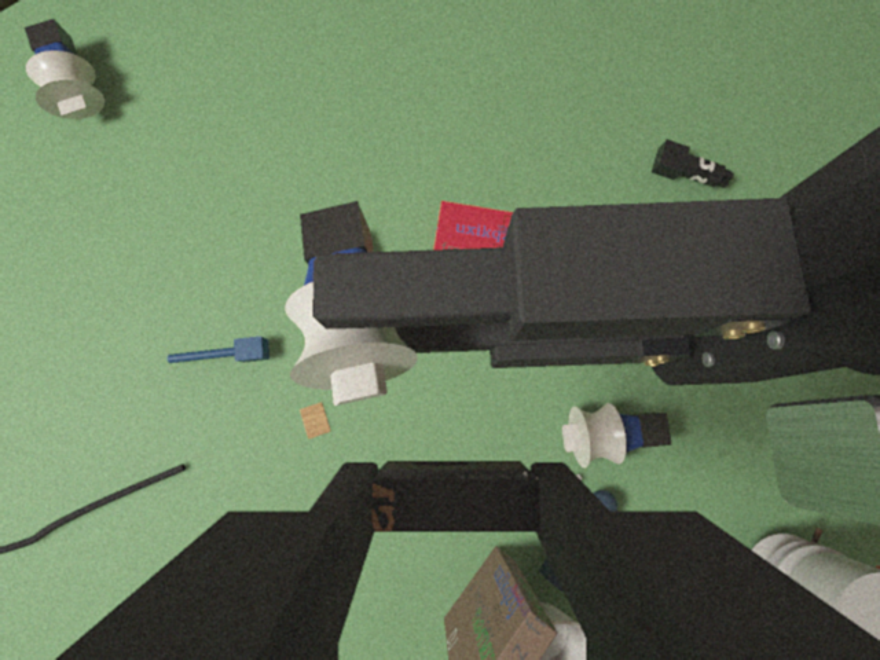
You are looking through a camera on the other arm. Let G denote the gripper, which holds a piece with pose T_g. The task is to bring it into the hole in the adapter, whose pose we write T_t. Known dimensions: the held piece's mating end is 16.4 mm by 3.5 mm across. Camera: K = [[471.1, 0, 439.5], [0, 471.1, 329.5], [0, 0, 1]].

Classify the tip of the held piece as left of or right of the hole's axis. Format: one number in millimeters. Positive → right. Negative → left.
-24.3
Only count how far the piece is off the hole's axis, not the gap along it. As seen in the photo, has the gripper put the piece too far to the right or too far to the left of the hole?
It has put it too far to the left.
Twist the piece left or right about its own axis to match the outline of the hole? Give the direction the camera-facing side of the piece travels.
Right
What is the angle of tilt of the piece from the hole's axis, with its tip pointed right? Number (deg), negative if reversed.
+10
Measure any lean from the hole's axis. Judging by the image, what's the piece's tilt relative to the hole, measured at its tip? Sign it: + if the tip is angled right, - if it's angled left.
10°
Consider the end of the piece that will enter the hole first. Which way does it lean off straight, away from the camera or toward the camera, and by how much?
Toward the camera, 19°
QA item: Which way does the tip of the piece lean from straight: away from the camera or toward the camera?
The tip leans 19° toward the camera.
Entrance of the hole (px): [441, 463]
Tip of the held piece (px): [359, 399]
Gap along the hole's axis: 19.3 mm
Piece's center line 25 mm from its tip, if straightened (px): [361, 314]
